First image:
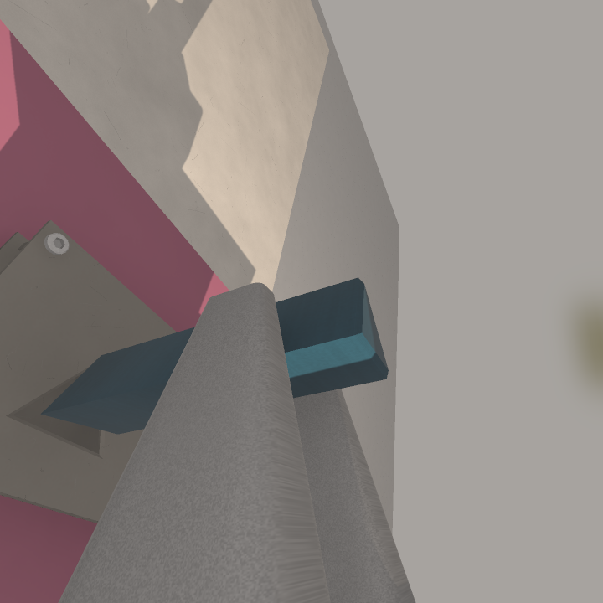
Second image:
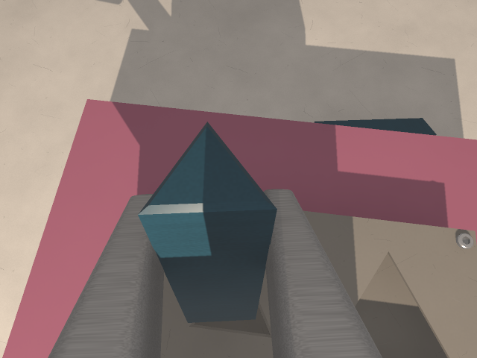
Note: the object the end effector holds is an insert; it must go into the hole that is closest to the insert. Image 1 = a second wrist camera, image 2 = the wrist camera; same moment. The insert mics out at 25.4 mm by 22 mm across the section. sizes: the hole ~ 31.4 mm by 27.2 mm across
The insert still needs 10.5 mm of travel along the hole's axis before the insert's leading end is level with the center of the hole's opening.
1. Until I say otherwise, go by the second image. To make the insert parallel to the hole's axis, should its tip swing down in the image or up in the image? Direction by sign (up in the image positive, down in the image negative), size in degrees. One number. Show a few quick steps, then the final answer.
Tip at [221, 302]
50 mm back along its center line: [215, 252]
If it were straight, that would be at [212, 288]
The difference has a component of 36.7 px up in the image
At about 3.77 px/mm, that's 36.7 / 3.77 = 9.7 mm
Its tail end leans asin(9.7 / 50) = 11° that way, so its tip points down in the image
Final answer: 11
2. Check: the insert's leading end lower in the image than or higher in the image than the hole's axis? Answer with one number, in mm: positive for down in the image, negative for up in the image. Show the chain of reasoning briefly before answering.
Tip at [221, 302], hole at [234, 306]
Gap along the axis ≈ 10.5 mm
Pushed straight in, it lands at [222, 304]
Its miss has a component of 2.2 px up in the image
Scale that way ≈ 2.55 px/mm
Offset = 2.2 / 2.55 = 0.9 mm
Final answer: -0.9
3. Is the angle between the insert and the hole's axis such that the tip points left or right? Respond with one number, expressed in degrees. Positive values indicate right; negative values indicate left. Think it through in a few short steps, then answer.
Tip at [221, 302]
50 mm back along its center line: [215, 252]
If it were straight, that would be at [212, 288]
The difference has a component of 2.8 px right
At about 3.69 px/mm, that's 2.8 / 3.69 = 0.8 mm
Its tail end leans asin(0.8 / 50) = 1° that way, so its tip points left
Final answer: -1
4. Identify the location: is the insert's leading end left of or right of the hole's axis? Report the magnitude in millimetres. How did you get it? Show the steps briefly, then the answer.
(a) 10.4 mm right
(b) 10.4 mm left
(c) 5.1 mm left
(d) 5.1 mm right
Tip at [221, 302], hole at [234, 306]
Gap along the axis ≈ 10.5 mm
Pushed straight in, it lands at [222, 304]
Its miss has a component of 12.2 px left
Scale that way ≈ 2.41 px/mm
Offset = 12.2 / 2.41 = 5.1 mm
Final answer: c
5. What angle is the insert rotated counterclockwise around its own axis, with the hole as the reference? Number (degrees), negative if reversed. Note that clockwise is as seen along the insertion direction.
10
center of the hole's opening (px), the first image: [77, 408]
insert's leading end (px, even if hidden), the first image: [86, 400]
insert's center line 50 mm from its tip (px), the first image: [226, 365]
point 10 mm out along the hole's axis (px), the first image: [98, 409]
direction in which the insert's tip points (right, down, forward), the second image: [-0.01, 0.55, 0.84]
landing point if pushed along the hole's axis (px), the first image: [65, 400]
